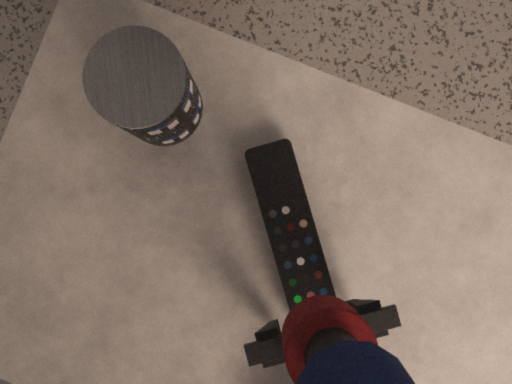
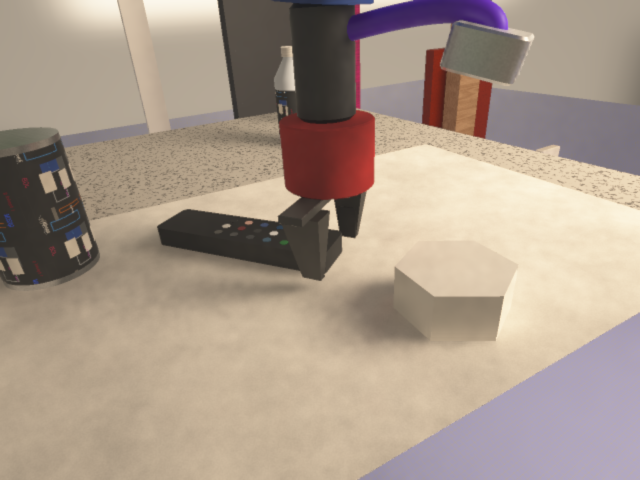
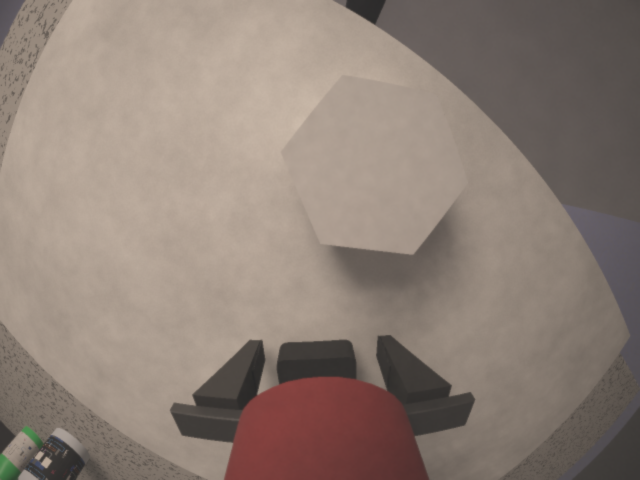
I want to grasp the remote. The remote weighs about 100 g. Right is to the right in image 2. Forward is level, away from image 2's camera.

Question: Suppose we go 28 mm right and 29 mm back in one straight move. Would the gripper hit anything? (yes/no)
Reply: no
